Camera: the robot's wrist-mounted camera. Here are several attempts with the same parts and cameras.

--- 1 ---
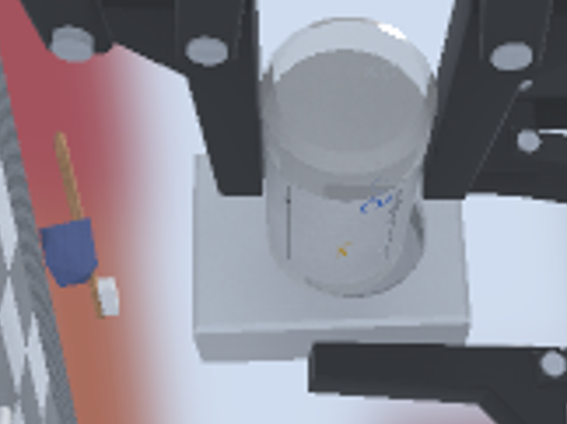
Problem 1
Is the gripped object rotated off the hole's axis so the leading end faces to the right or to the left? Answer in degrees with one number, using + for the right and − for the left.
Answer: -3.0
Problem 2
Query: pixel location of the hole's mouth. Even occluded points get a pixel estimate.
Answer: [353, 230]

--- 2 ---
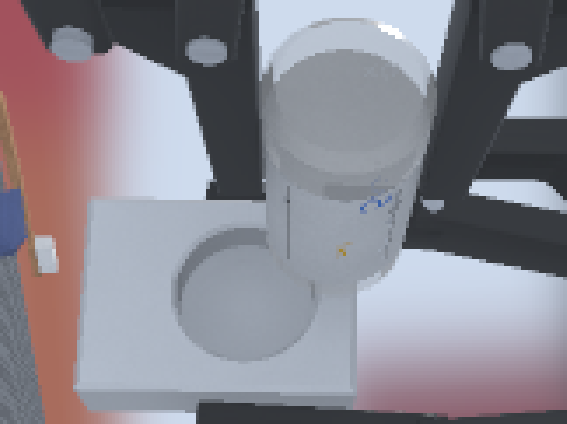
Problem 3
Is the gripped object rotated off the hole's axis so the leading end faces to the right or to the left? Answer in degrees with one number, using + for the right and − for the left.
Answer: 0.0
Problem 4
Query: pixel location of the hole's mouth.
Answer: [245, 290]

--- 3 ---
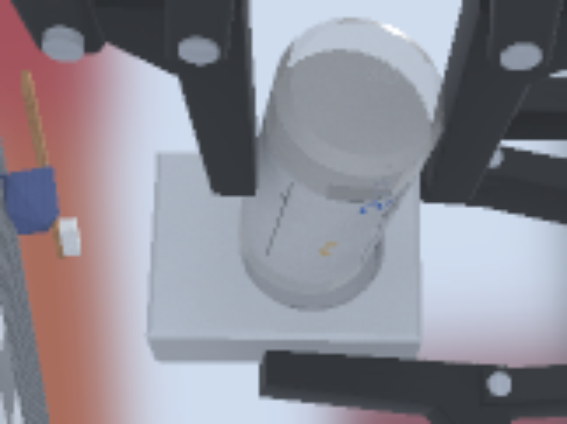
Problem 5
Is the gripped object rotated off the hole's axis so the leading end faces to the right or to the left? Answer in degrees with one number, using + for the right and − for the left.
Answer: -8.8
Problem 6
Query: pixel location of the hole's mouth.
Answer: [312, 241]

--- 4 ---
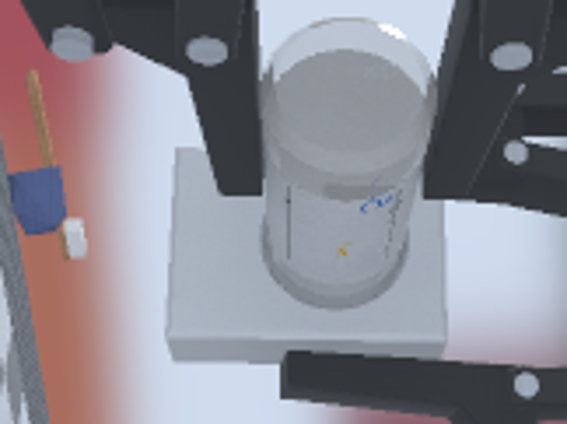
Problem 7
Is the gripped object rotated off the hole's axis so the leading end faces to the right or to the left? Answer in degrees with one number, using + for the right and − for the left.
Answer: 0.0
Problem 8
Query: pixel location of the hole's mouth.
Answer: [334, 239]

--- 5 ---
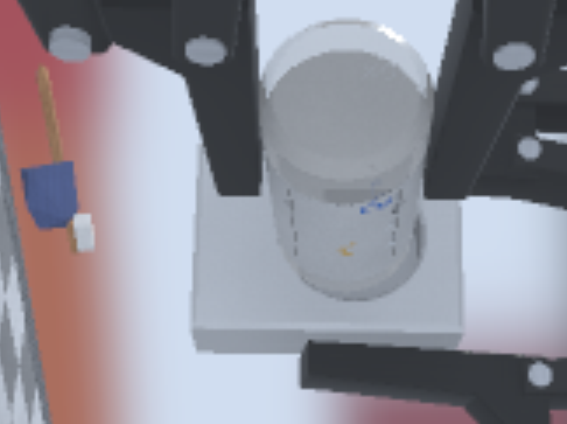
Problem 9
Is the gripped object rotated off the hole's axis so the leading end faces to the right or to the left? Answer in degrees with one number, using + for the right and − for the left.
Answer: 2.4
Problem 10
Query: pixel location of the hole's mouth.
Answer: [354, 232]

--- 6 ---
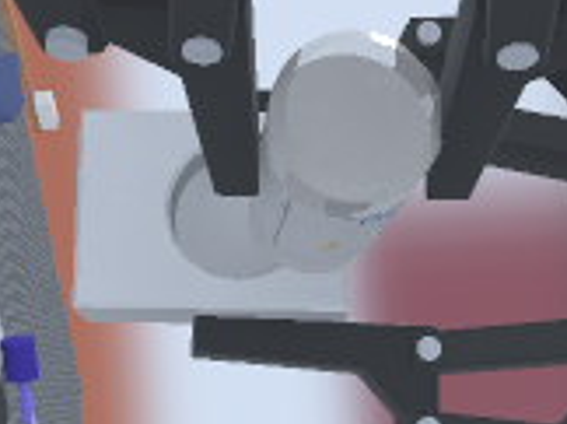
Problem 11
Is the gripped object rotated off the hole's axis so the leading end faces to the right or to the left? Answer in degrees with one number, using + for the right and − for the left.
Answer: -6.5
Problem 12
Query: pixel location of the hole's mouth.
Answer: [239, 206]

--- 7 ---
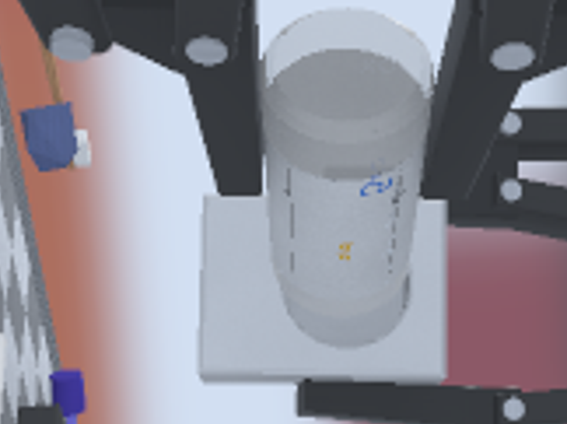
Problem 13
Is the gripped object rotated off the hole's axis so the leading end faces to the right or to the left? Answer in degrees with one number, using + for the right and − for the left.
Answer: 1.7
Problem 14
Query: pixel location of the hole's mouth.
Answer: [347, 282]

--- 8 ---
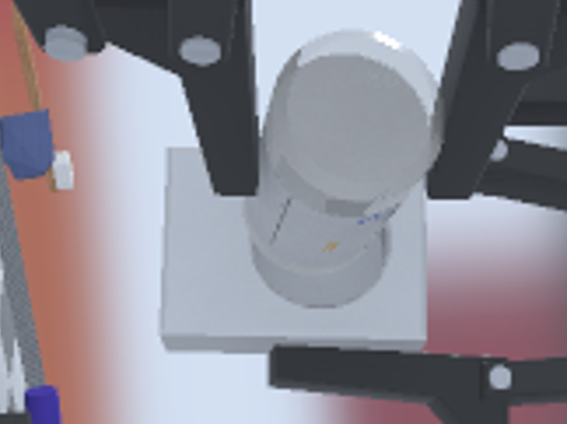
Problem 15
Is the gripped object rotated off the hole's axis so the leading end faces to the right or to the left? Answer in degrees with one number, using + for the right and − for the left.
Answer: -6.6
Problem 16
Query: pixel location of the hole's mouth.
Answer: [320, 239]
